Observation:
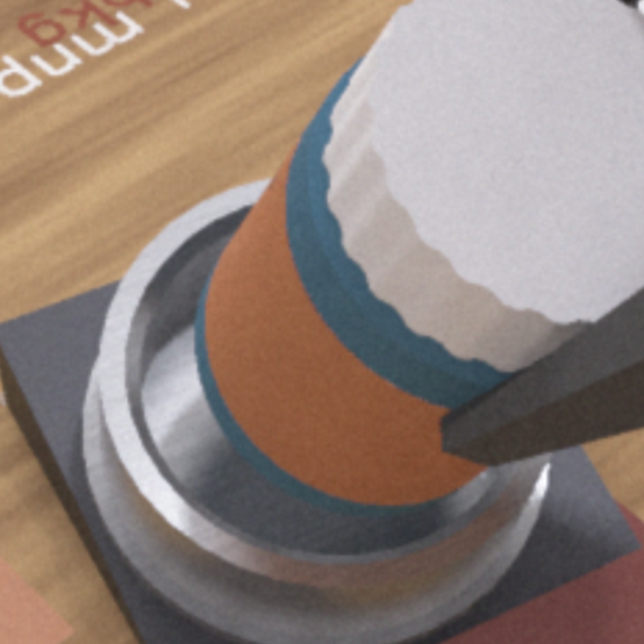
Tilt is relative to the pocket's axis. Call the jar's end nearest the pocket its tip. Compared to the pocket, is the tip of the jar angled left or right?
Left.
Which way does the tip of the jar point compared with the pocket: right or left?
Left
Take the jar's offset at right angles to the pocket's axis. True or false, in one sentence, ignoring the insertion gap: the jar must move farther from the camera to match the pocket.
True, it must move farther from the camera.
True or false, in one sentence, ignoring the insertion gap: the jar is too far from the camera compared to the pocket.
False, it is not too far from the camera.
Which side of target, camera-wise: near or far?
Near.
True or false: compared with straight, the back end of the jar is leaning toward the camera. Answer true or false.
true
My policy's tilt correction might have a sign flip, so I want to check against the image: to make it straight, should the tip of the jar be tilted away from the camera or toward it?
The tip should be tilted toward the camera.
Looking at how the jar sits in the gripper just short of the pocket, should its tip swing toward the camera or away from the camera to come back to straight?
Its tip should swing 2° toward the camera.
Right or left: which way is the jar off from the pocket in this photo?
It's off to the right.
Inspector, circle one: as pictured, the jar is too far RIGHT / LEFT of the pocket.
Right
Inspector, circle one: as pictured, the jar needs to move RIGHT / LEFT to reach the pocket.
Left
